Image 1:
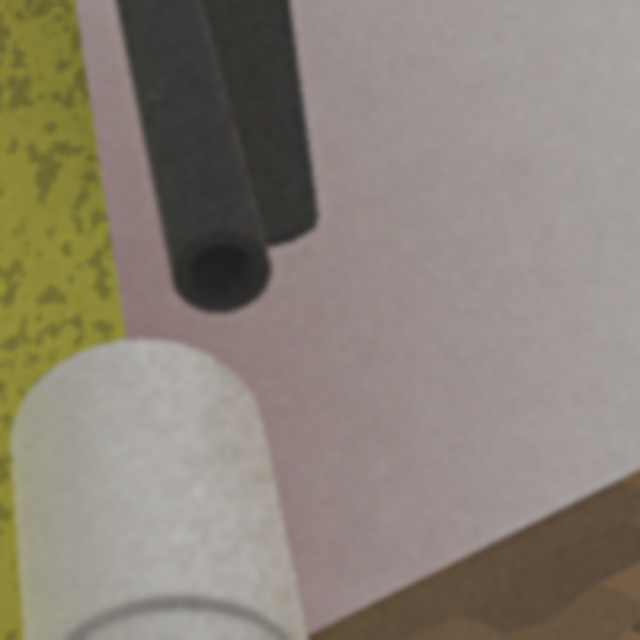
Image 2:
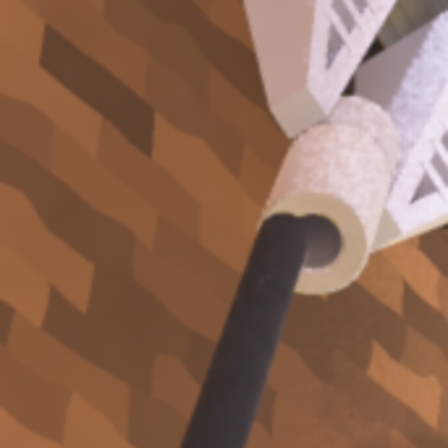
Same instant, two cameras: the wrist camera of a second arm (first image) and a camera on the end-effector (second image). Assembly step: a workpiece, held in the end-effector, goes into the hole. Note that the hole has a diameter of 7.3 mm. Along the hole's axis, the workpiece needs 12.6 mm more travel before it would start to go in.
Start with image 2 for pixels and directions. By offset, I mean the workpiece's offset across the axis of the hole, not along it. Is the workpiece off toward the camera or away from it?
toward

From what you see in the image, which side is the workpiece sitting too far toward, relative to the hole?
The left

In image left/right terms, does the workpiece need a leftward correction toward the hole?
No

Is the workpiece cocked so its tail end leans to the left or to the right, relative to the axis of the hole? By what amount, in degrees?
right, 1°
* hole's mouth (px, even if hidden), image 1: (136, 437)
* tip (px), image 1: (221, 272)
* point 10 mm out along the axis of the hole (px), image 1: (121, 330)
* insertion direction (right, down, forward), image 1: [0.00, 0.44, -0.90]
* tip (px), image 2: (283, 236)
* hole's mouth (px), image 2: (312, 243)
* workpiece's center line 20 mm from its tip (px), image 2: (256, 316)
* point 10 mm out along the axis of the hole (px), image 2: (299, 279)
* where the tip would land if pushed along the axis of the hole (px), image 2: (300, 192)
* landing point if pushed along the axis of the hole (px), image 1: (248, 403)

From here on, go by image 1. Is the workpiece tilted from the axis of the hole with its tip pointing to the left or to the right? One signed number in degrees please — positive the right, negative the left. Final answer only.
1

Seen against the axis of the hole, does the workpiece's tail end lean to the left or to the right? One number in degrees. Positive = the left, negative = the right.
1
